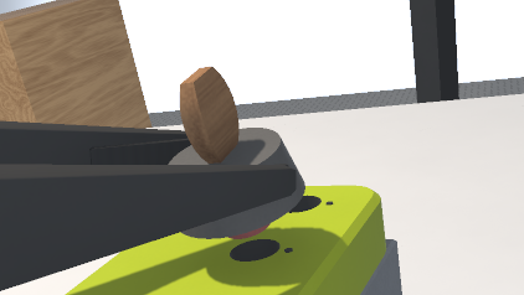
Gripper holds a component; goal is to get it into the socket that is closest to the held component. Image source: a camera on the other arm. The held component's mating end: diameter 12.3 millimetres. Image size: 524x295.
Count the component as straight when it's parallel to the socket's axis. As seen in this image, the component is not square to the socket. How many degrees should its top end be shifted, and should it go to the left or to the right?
6 degrees, to the right
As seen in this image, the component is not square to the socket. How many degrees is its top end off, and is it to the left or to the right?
6 degrees, to the left
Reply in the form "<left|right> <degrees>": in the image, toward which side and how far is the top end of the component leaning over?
left 6
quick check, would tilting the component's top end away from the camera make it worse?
no
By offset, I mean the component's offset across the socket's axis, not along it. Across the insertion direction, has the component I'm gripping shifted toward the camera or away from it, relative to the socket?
It has shifted toward the camera.
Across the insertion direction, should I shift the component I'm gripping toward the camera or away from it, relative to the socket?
I should shift it away from the camera.
